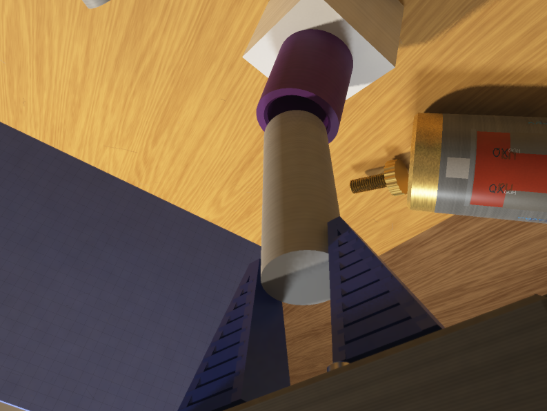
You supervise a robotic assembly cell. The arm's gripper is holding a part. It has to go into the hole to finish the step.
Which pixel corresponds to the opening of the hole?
[296, 121]

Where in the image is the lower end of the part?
[295, 137]

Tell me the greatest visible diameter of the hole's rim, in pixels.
62 px

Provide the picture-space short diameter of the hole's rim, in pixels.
43 px

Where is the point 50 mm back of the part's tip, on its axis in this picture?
[301, 233]

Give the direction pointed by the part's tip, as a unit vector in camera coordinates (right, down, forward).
[0.00, -0.64, 0.77]

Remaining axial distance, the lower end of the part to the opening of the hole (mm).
7.2 mm

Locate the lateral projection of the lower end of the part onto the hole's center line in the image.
[292, 134]

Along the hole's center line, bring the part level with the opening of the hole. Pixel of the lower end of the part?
[299, 123]

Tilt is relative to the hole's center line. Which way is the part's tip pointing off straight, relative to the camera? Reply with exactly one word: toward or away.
away

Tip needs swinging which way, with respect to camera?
Toward the camera.

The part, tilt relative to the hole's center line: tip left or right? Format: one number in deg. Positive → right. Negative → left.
-12

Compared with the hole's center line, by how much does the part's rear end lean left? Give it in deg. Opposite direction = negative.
-12
